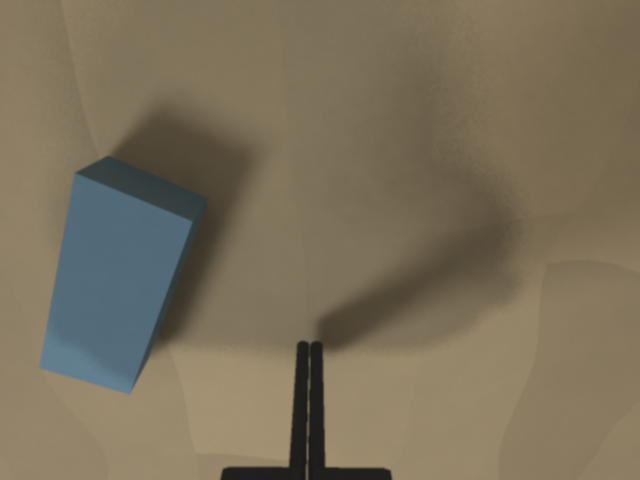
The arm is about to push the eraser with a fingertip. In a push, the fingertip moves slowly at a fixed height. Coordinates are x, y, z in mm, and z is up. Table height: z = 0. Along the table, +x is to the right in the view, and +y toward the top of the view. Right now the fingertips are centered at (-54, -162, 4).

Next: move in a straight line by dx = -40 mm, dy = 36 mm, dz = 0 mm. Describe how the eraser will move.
It slides, and turns counterclockwise by about 25° (seen from above).
